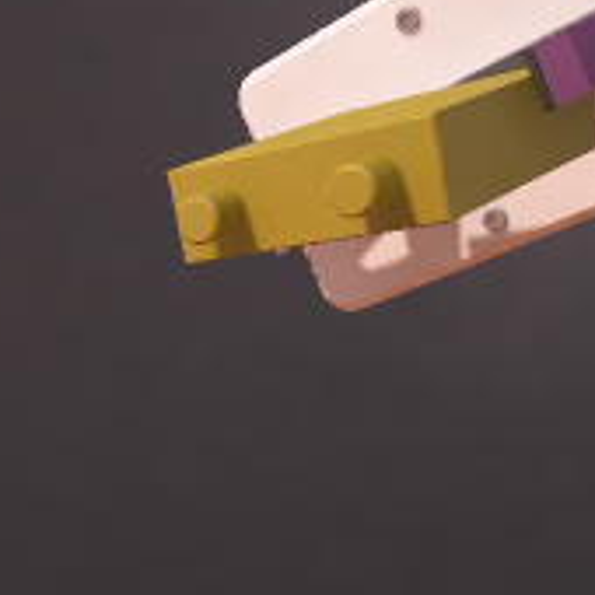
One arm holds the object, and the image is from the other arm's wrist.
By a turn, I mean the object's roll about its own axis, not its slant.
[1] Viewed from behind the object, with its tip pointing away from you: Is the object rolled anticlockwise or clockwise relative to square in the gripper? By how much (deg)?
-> 14° anticlockwise
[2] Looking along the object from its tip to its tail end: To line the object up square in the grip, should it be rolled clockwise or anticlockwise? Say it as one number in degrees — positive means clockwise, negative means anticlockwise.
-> -14
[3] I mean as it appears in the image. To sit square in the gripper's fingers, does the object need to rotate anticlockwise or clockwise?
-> anticlockwise
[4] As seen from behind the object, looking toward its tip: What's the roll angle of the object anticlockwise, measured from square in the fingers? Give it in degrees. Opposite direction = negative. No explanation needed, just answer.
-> 14
